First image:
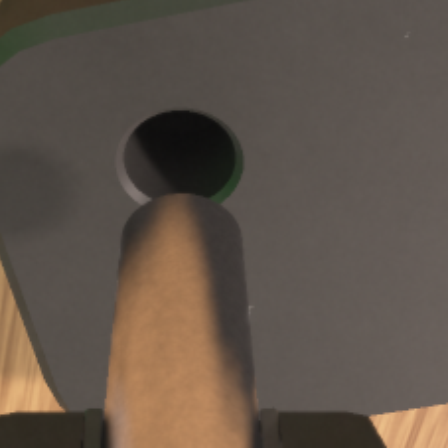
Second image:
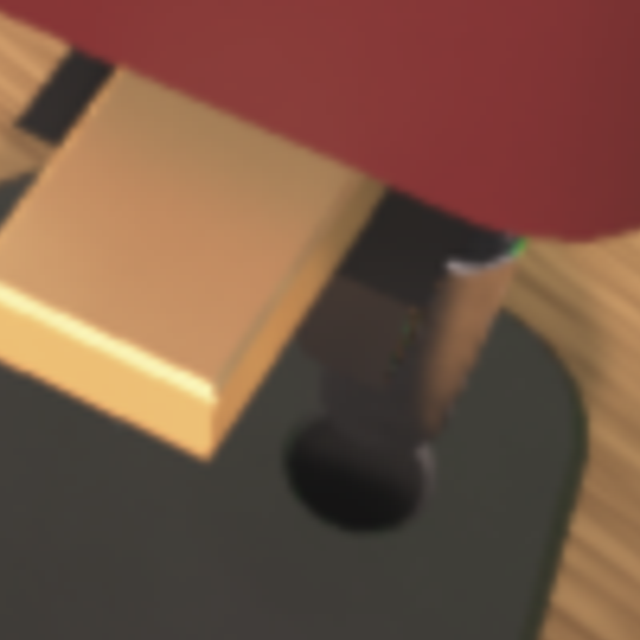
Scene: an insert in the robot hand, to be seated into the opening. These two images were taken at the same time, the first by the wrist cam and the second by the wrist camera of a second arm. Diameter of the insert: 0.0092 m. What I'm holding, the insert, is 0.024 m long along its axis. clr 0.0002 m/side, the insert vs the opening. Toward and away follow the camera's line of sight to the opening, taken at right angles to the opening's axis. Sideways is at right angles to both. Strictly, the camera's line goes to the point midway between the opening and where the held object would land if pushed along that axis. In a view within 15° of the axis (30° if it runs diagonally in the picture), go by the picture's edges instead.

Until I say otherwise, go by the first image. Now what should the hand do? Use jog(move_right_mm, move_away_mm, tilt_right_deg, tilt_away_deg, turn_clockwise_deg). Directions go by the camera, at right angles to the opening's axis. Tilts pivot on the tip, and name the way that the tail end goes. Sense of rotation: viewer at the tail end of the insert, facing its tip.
jog(-0.2, -0.2, 0, 0, 0)
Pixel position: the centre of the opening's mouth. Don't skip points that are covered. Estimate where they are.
(179, 163)
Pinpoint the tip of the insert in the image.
(181, 244)
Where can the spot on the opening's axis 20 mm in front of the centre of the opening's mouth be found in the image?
(179, 337)
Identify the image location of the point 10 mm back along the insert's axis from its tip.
(181, 343)
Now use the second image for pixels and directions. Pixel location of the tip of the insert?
(385, 394)
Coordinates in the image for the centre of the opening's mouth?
(358, 466)
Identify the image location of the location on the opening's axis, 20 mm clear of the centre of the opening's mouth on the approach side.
(418, 321)
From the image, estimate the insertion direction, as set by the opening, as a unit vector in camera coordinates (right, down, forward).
[-0.01, 0.58, 0.82]
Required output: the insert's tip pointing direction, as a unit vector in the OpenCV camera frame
[-0.01, 0.58, 0.81]
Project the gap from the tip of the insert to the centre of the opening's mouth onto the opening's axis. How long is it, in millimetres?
10.4 mm
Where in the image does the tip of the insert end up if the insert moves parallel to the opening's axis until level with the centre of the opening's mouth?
(355, 467)
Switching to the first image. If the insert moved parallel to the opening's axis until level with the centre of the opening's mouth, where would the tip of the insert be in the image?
(181, 164)
